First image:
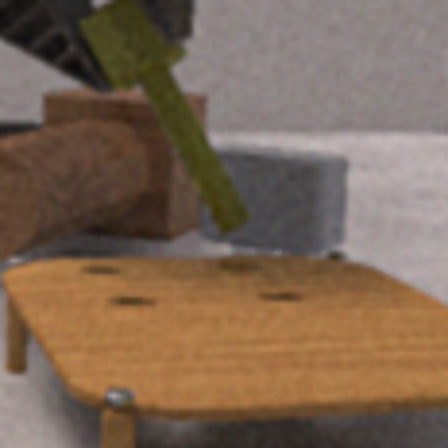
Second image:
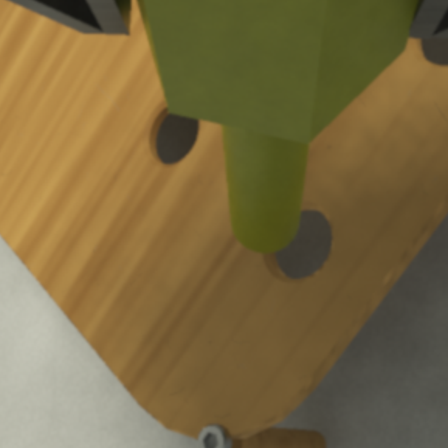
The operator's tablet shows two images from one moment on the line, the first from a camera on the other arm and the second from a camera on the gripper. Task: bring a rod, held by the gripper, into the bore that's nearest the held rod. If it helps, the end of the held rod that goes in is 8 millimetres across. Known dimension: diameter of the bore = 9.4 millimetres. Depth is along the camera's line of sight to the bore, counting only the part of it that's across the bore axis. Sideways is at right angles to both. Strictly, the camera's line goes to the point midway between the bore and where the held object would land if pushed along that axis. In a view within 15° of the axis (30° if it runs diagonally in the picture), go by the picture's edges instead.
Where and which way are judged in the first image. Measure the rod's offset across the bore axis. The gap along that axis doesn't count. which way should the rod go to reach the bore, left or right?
right
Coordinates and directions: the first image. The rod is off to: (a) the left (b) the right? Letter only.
a
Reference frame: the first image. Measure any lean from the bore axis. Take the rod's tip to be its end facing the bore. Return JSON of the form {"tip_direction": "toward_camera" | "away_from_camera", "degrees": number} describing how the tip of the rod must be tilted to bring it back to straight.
{"tip_direction": "away_from_camera", "degrees": 14.9}
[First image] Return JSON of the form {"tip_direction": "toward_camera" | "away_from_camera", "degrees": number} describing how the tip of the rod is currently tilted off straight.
{"tip_direction": "toward_camera", "degrees": 14.9}
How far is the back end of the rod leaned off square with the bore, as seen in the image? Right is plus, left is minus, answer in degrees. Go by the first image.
-30.8°
